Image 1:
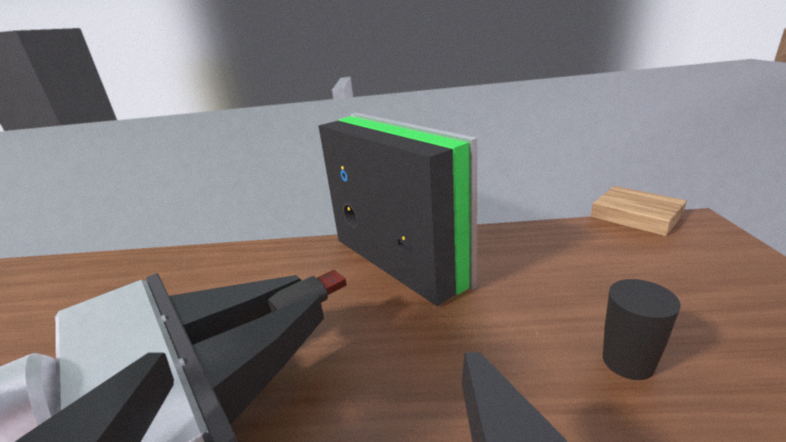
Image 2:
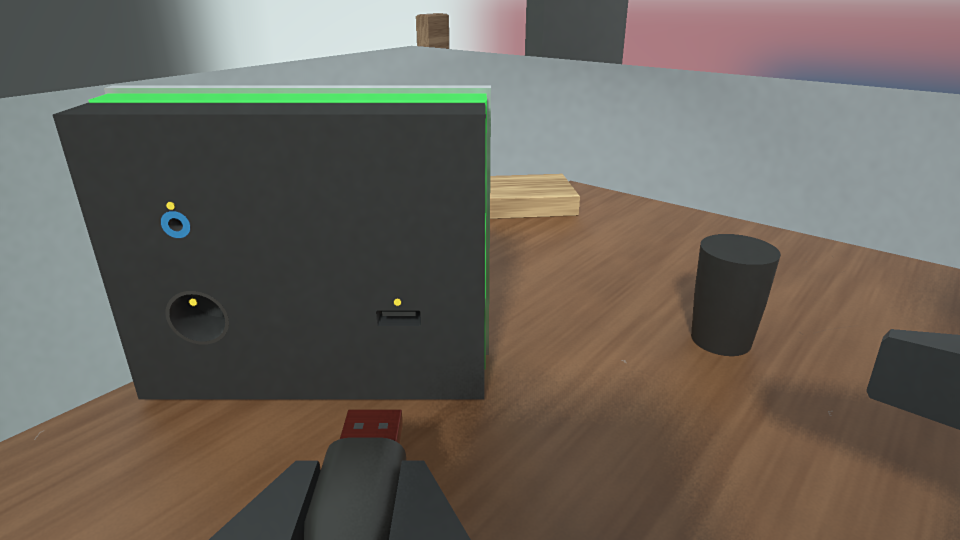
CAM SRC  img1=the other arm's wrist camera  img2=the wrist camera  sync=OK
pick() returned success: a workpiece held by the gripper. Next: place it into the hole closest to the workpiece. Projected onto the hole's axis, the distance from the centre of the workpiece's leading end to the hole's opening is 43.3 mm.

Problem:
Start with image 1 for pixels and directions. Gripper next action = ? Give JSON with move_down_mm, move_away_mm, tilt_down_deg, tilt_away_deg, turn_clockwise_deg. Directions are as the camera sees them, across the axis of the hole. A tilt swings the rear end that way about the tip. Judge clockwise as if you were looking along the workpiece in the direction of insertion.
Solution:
{"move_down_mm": 0.2, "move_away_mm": 0.2, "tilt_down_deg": 0, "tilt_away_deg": 0, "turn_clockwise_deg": 0}
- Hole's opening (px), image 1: [404, 246]
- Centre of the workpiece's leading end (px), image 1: [340, 277]
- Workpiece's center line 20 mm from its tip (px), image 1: [305, 294]
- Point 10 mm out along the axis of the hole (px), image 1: [391, 252]
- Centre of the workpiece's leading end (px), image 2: [375, 416]
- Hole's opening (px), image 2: [398, 318]
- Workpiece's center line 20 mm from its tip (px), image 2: [360, 484]
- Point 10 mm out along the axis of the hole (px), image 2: [394, 337]
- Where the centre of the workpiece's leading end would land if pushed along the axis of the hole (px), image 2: [398, 317]
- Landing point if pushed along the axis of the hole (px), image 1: [404, 245]
